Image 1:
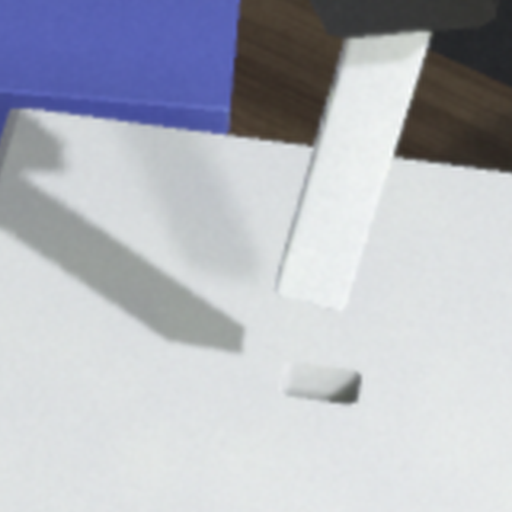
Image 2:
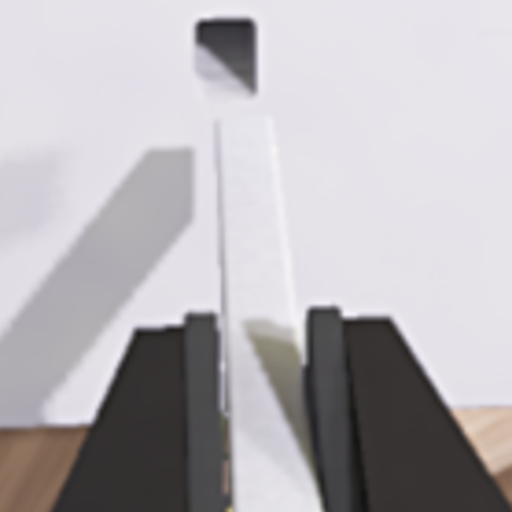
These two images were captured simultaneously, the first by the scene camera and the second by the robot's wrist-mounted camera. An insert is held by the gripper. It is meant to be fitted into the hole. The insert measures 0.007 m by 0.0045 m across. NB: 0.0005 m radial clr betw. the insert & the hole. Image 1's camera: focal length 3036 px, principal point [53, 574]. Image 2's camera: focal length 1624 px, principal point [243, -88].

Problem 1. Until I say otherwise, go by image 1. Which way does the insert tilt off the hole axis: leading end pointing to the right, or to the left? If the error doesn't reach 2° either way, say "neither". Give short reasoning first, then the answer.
Leading end at [310, 291]
20 mm back along its center line: [359, 128]
If it were straight, that would be at [329, 123]
The difference has a component of 30.1 px to the right
At about 10.82 px/mm, that's 30.1 / 10.82 = 2.8 mm
Its rear end leans asin(2.8 / 20) = 8° that way, so its leading end points to the left
Final answer: left

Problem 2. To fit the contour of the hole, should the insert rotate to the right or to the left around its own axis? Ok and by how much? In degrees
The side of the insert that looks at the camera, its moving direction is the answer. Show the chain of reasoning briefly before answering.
Across its leading end, its midline runs from [279, 284] to [340, 299]
Matched to the hole, that would run from [279, 283] to [340, 299]
So it's rolled about 0°
Final answer: 0°

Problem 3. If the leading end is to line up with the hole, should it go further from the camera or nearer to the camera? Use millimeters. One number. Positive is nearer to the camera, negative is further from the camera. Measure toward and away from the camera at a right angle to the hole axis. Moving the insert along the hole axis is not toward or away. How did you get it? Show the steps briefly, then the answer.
Image 1: leading end at [310, 291], hole at [320, 383]
Image 2: leading end at [244, 156], hole at [225, 59]
Let g be the gap along the axis, d the offset away from image 1's camera, and s the offset to the right in image 1
s ≈ -2.1 mm
In image 1 it looks 8.7 mm out along the axis: 0.76 g + 0.65 d = 8.7
In image 2 it looks 1.0 mm across the axis (right is positive): -1.0 d - 0.01 s = 1.0
Solving: g = 12.3 mm, d = -1.0 mm
Final answer: -1.0

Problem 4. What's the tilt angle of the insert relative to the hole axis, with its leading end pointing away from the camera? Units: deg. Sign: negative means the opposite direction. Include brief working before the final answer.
If it were straight, the insert would be seen about 51° from end-on
It's seen about 52° from end-on
Its rear end leans 52 - 51 = 1° further from the camera, so its leading end points nearer to the camera
Final answer: -1

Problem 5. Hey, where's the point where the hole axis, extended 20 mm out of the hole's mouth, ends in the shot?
[340, 224]

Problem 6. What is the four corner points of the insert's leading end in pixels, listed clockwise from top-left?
[281, 272], [342, 287], [338, 310], [277, 295]

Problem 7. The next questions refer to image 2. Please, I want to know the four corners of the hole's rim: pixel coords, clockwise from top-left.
[192, 18], [257, 15], [258, 99], [195, 101]

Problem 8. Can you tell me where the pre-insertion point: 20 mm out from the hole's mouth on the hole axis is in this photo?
[234, 189]

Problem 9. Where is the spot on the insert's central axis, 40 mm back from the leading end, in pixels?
[268, 456]

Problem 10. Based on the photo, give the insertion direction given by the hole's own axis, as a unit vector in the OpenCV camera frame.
[-0.04, -0.39, 0.92]

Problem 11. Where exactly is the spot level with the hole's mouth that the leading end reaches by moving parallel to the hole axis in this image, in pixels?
[238, 80]

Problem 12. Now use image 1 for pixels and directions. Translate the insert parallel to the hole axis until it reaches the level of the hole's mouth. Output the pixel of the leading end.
[299, 386]

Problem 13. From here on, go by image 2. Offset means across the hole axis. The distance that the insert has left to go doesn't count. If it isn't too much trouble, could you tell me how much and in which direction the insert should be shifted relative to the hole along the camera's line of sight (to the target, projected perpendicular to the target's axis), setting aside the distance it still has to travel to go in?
2.1 mm toward the camera

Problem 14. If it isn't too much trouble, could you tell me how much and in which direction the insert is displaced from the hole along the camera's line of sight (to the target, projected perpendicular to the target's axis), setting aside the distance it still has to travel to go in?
2.1 mm away from the camera

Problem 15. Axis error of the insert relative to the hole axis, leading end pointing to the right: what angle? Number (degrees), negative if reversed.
0
